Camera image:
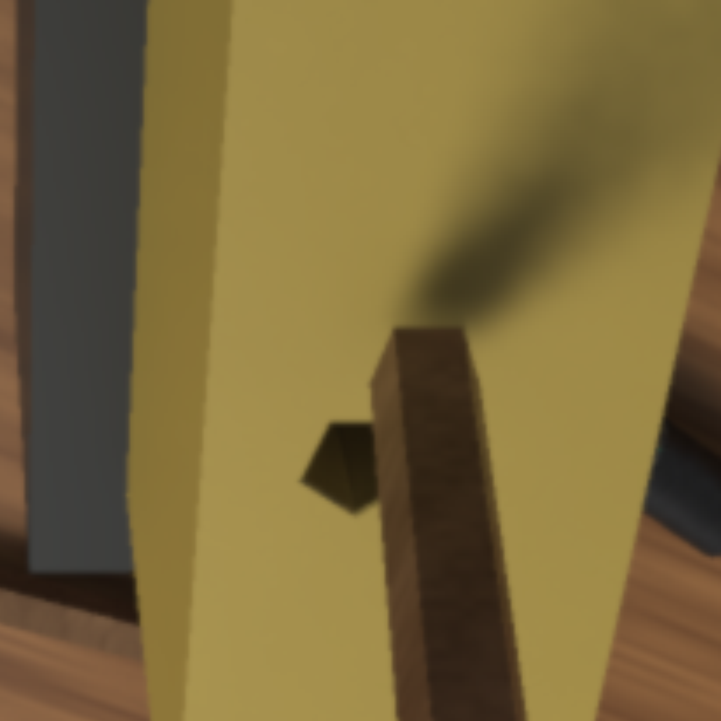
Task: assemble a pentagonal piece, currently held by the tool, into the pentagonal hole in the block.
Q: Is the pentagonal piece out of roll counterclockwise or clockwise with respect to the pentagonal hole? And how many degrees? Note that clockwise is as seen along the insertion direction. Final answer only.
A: counterclockwise, 3.5 degrees

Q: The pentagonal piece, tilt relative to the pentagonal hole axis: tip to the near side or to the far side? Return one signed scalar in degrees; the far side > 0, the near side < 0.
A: +1.8

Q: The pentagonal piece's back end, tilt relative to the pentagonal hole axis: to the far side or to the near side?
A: near side

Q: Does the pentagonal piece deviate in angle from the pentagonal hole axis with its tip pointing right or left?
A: right

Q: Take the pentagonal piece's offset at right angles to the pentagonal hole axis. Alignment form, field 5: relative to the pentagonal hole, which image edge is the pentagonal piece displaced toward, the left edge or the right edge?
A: Right edge

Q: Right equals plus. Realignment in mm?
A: -5 mm

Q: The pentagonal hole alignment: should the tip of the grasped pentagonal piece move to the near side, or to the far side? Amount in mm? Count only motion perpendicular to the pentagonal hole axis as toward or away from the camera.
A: far side, 9 mm

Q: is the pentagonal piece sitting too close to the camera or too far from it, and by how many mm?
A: too close to the camera, 9 mm
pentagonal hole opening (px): (362, 464)
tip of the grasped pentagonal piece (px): (425, 367)
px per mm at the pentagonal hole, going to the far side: 12.1
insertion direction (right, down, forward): [-0.09, -0.68, 0.73]
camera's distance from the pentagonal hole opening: 16.2 cm
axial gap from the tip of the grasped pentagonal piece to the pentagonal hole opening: 3 mm
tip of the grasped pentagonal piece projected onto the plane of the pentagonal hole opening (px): (417, 336)
